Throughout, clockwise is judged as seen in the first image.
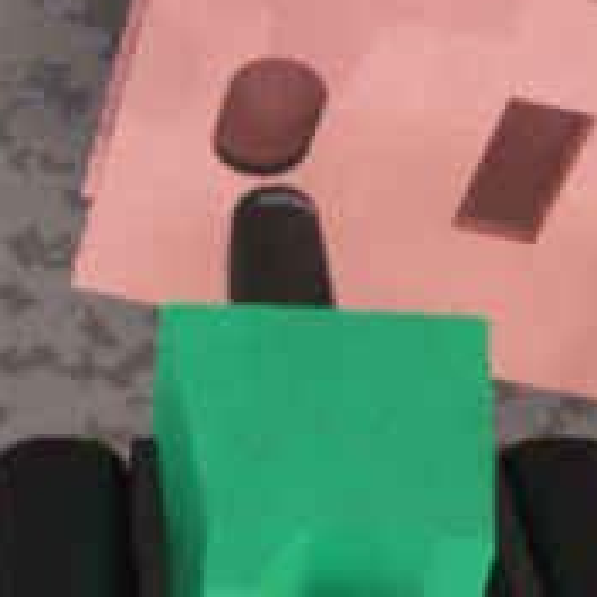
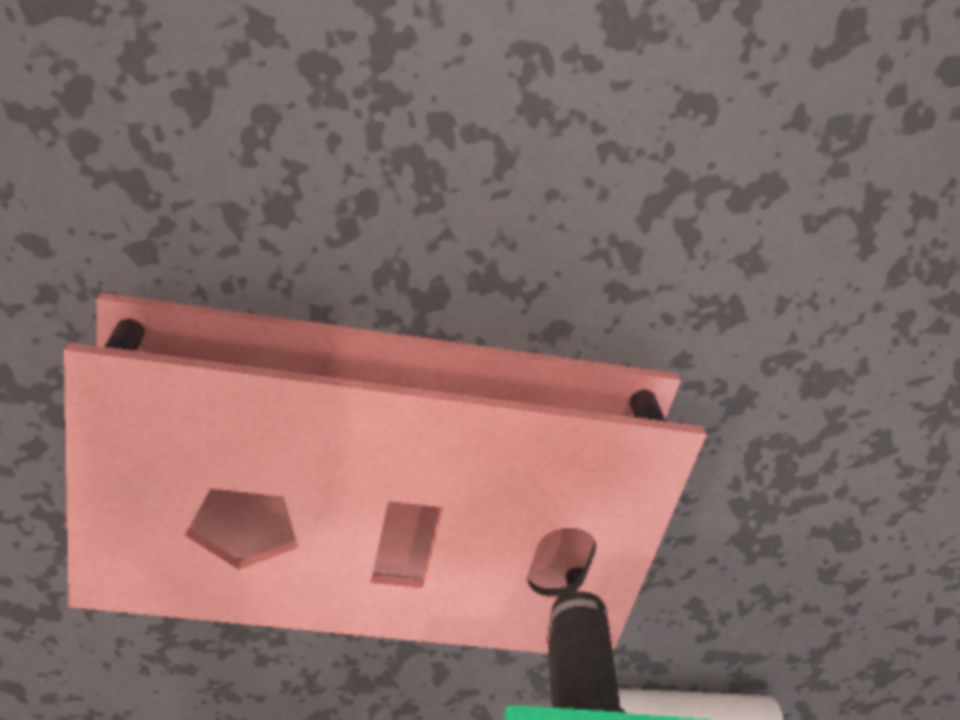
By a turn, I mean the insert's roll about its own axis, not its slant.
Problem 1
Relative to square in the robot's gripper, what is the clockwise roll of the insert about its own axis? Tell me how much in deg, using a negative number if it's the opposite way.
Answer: 0.3
